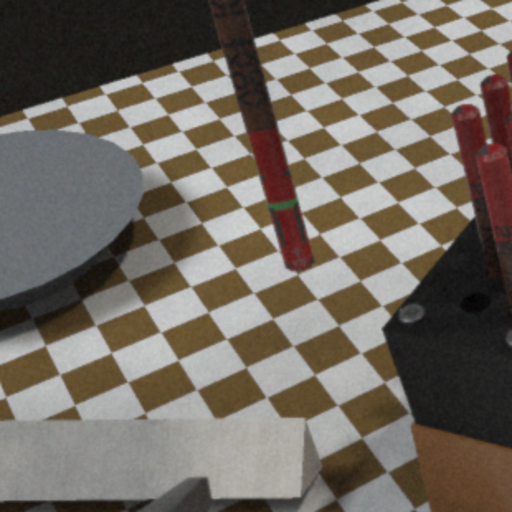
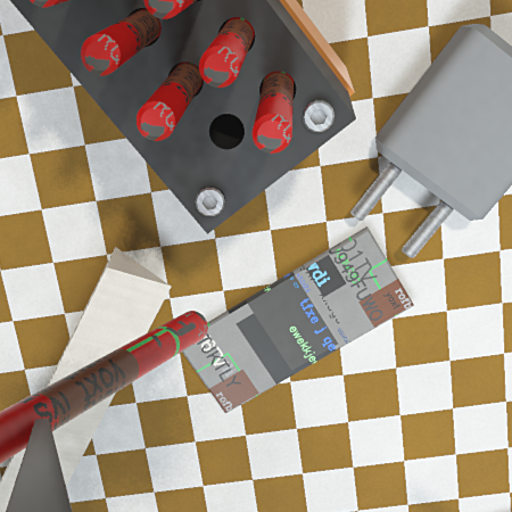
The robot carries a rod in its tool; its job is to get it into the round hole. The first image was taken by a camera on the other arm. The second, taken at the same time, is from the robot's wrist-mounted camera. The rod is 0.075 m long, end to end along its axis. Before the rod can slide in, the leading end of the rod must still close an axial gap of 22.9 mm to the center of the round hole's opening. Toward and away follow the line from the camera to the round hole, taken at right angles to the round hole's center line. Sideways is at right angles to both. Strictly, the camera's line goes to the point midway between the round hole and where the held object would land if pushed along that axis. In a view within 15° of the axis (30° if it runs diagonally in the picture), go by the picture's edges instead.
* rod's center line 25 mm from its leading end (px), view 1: (268, 151)
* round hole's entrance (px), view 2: (226, 131)
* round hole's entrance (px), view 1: (475, 302)
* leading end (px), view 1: (301, 268)
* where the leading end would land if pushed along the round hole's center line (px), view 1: (333, 346)
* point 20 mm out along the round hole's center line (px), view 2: (219, 153)
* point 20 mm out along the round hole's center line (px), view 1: (457, 234)

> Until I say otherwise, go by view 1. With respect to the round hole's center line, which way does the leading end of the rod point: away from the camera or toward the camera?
toward

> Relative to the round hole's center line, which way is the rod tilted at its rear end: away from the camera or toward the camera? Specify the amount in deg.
20 degrees away
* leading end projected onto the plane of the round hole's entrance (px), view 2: (206, 284)
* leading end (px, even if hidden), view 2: (195, 324)
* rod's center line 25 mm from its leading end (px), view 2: (135, 359)

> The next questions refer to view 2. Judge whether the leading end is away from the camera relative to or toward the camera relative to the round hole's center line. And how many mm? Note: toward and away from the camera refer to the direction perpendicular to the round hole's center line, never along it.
34 mm away
